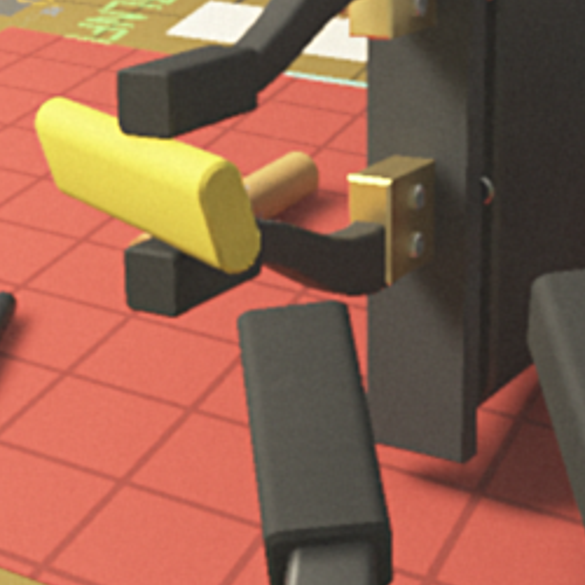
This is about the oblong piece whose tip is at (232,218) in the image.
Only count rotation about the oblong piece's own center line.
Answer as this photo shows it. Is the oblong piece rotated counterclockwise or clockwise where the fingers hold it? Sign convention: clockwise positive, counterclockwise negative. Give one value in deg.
-19
